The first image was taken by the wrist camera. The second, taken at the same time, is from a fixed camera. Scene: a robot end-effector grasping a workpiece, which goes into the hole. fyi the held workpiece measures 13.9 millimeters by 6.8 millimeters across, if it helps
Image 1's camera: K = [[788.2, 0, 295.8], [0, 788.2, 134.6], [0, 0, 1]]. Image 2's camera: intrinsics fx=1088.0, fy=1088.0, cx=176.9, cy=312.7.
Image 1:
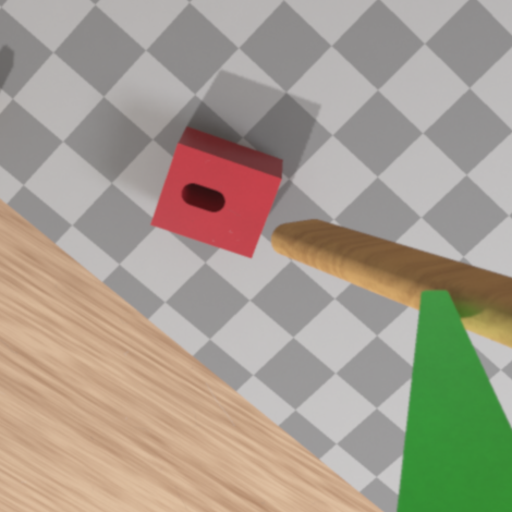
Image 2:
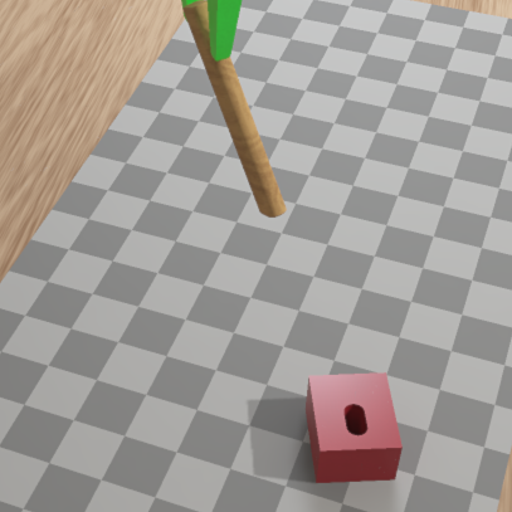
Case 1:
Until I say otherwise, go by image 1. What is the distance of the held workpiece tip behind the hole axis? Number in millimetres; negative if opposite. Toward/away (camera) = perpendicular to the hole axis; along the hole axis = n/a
-29.2
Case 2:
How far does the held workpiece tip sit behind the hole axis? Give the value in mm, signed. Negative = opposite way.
-29.2
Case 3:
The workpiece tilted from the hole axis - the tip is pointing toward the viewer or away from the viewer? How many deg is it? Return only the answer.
away, 17 degrees
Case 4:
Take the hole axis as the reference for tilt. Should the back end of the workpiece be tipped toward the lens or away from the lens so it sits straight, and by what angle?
Away from the lens, 17°
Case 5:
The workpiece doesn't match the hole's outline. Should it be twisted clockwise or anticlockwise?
clockwise
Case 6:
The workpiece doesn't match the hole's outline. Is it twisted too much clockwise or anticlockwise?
anticlockwise
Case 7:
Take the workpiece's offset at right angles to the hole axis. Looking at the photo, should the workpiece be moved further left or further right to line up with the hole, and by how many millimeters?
Further left, 26.4 mm
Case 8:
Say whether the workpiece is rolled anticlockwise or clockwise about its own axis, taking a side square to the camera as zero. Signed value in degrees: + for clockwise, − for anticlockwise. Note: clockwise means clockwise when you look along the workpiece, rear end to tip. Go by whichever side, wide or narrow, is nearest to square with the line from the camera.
-25
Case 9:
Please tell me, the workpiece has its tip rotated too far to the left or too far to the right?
Too far to the left.
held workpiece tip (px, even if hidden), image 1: (298, 236)
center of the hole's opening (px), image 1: (203, 197)
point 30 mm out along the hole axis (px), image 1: (191, 232)
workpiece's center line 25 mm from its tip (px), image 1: (363, 259)
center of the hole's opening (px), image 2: (355, 419)
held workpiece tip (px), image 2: (273, 211)
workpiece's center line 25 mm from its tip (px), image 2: (247, 143)
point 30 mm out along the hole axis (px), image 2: (363, 368)
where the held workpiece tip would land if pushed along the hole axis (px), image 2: (263, 379)
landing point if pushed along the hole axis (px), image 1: (297, 129)
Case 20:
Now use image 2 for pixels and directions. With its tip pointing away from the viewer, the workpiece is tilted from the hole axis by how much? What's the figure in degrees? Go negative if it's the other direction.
-21
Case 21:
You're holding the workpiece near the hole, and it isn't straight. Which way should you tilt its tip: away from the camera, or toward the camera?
away
